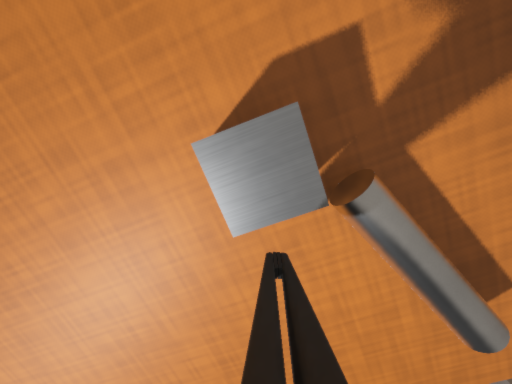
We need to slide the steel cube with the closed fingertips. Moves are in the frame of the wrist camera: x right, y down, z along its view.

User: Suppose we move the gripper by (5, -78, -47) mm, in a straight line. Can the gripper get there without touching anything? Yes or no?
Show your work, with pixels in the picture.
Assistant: Path of the gripper's tip: (276, 256) to (300, 77)
Height above the table: 25 mm to 46 mm
After 25 mm, a finger hits the steel cube at (270, 224).
Answer: No
